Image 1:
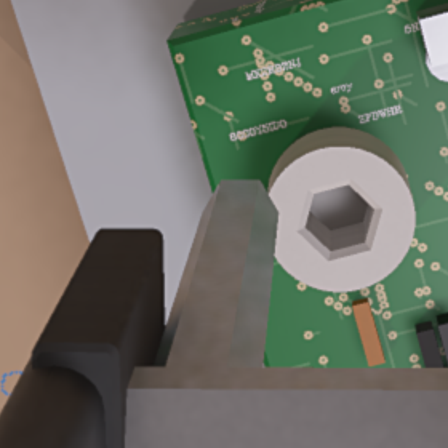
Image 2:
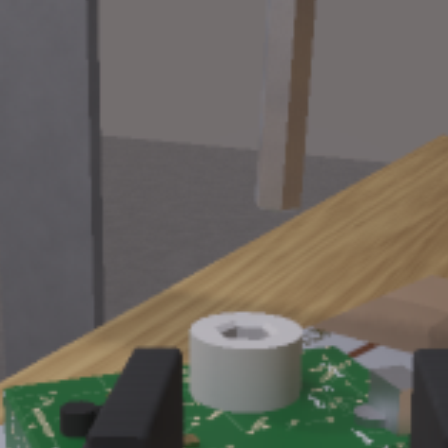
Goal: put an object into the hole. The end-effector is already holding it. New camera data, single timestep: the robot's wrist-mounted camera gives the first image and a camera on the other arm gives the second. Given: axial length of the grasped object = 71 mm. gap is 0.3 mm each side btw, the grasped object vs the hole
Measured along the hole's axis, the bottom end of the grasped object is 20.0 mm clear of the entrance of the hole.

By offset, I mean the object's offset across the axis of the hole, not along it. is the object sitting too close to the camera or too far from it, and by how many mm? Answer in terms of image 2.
too far from the camera, 12.9 mm
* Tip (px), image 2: (277, 207)
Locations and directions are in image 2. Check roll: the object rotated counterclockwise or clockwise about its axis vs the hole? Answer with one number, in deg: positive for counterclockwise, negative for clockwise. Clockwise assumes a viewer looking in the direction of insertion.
-16
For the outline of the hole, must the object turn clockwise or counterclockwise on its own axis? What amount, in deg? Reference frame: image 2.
Counterclockwise, 16°
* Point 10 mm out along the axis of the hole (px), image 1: (340, 242)
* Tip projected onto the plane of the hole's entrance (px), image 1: (249, 170)
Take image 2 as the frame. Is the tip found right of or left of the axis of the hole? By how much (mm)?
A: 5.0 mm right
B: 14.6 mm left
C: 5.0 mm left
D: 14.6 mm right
A
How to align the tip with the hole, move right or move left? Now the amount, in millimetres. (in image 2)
Left, 5.0 mm
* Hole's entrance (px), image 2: (246, 329)
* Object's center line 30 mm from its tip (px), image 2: (288, 42)
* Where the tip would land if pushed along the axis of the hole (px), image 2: (274, 308)
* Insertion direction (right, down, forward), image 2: [-0.03, 0.95, 0.31]
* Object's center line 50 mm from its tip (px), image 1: (210, 352)
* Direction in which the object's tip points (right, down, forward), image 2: [-0.07, 0.95, 0.31]
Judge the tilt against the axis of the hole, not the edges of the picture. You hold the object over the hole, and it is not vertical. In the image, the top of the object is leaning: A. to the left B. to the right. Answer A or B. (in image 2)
B
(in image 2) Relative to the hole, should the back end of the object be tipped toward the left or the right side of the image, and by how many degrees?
Toward the left side, 2 degrees
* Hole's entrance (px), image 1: (339, 220)
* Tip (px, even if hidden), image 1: (241, 211)
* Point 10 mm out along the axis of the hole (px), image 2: (247, 276)
